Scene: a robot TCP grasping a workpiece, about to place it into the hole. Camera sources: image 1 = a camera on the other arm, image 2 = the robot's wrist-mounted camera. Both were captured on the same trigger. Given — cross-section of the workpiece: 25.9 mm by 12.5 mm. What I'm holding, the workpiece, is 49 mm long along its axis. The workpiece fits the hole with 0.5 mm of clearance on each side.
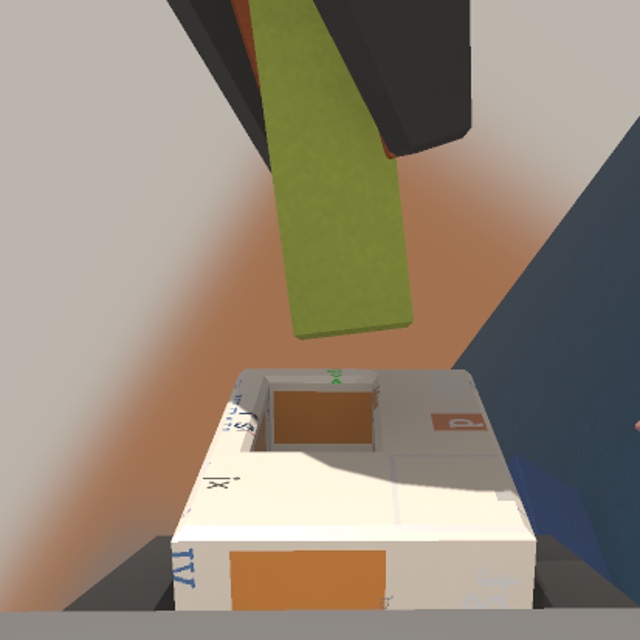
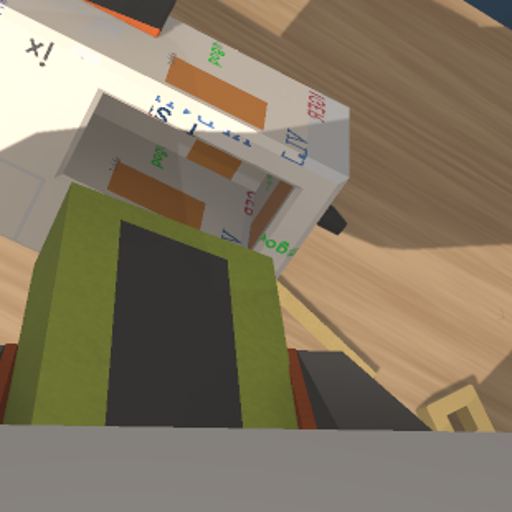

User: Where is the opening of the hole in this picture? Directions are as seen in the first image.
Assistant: (317, 409)

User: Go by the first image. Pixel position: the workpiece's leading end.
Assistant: (352, 319)

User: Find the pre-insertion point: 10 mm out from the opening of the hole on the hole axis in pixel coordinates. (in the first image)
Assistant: (316, 328)

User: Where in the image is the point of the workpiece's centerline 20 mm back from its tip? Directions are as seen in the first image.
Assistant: (330, 144)

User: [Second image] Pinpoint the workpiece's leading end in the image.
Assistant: (153, 258)

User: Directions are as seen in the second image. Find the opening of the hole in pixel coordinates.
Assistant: (176, 183)

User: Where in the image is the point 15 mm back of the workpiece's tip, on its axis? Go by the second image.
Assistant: (151, 333)

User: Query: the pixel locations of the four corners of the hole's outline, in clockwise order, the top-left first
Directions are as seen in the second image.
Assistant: (101, 95), (295, 190), (245, 264), (61, 176)

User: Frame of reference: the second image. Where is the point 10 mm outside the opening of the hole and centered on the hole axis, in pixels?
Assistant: (164, 228)

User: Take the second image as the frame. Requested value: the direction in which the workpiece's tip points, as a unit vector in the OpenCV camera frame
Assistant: [-0.02, -0.50, 0.87]

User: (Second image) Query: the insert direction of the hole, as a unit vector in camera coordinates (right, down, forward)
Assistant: [0.13, -0.55, 0.82]

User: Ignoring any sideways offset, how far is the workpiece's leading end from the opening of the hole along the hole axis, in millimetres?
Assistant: 11 mm

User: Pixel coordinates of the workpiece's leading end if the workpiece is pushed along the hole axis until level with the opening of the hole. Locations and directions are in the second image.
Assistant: (166, 208)

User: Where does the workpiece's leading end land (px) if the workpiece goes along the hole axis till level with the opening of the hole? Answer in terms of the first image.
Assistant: (351, 408)

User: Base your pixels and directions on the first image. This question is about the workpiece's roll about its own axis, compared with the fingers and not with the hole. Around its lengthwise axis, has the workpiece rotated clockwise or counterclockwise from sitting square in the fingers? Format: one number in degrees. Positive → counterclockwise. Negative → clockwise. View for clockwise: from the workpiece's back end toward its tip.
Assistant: -22

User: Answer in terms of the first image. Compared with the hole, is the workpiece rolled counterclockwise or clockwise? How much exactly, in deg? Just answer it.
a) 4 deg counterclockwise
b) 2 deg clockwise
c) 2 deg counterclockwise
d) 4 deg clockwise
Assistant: c

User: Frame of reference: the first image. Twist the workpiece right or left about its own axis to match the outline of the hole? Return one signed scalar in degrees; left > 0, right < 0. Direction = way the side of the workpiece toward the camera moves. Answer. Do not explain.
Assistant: 2

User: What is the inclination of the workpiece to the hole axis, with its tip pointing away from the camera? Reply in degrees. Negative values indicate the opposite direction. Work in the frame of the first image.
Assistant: -6

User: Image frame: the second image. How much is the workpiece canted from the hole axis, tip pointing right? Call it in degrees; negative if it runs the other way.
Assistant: -7

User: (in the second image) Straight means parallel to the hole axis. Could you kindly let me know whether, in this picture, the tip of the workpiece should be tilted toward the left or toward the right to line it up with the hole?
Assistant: The tip should be tilted toward the right.

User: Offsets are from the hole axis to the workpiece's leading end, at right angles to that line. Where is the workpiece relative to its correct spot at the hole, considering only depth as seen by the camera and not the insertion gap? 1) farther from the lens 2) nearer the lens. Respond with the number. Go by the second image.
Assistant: 1

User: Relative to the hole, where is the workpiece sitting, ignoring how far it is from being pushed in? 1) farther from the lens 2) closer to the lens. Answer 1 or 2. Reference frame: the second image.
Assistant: 1
